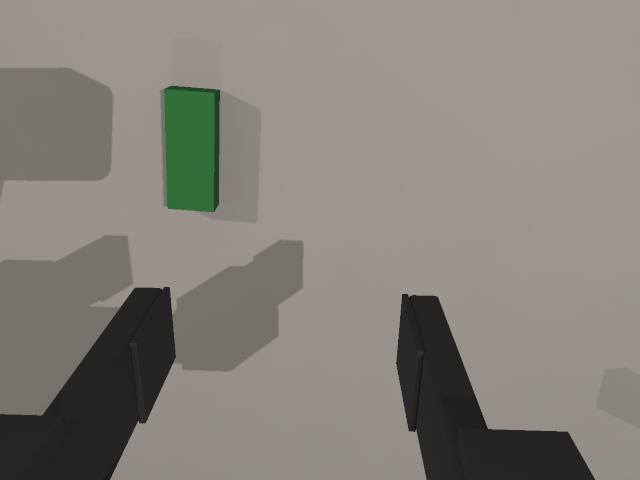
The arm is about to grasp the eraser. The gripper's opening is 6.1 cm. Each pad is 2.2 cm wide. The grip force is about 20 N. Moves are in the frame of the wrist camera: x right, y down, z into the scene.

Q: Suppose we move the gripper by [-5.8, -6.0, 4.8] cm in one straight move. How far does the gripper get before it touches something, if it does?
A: All the way

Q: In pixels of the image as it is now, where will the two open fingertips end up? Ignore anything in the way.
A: [45, 133] and [216, 137]
